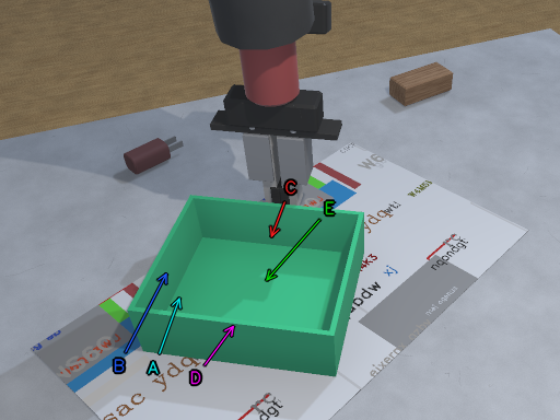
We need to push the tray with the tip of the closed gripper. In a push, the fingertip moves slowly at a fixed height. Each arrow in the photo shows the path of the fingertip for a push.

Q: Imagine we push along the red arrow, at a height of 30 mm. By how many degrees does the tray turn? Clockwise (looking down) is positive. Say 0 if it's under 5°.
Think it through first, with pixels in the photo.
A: The push goes from (284, 202) to (271, 236).
In the photo, it goes mostly down.
The center of mass is at (258, 285). Projected to the push's height, it's at (256, 273).
The push's line passes through the center of mass.
Pushing down, through the center of mass, slides it with almost no turn.
Answer: 0
